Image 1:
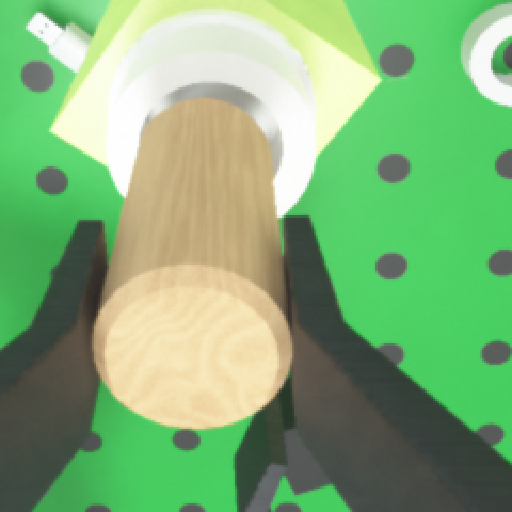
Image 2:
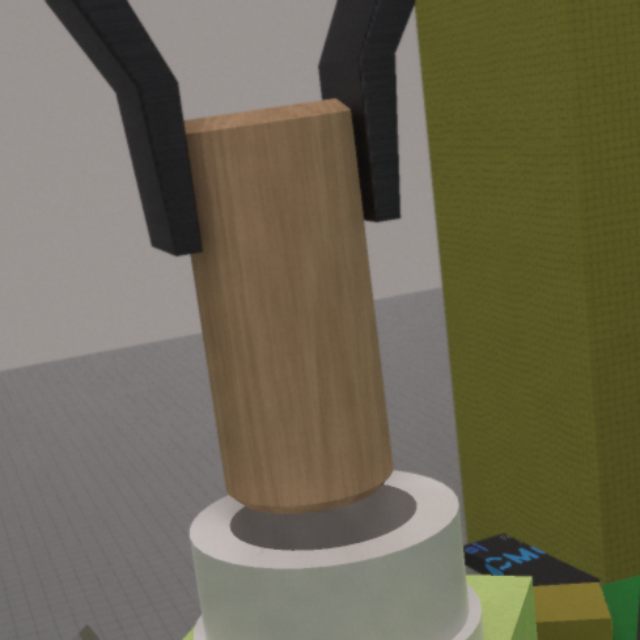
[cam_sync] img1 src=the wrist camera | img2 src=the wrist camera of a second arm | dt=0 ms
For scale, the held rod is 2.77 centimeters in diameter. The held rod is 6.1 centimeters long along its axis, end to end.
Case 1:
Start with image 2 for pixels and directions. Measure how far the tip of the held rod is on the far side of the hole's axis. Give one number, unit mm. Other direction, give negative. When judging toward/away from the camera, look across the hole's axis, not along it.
0
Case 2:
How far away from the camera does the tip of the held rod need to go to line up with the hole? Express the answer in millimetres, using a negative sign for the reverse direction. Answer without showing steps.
0
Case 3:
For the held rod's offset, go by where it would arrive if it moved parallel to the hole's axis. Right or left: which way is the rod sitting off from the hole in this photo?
left
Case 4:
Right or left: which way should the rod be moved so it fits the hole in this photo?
right
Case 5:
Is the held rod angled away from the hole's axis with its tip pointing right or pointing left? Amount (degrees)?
0°
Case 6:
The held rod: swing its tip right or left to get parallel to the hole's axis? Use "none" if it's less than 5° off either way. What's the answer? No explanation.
none
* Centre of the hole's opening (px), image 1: (210, 149)
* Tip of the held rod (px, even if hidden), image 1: (203, 156)
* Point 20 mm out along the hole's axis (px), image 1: (208, 197)
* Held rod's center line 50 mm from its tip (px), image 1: (194, 308)
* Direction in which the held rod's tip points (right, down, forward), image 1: [0.05, -0.34, 0.94]
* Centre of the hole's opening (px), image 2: (322, 513)
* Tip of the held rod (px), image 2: (310, 488)
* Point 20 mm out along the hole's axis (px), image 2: (307, 396)
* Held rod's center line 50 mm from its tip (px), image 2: (269, 183)
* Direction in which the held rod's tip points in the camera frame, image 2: [0.14, 0.97, 0.21]
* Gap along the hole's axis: 5 mm
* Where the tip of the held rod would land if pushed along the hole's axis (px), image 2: (314, 513)
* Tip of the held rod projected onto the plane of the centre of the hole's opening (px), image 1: (204, 146)
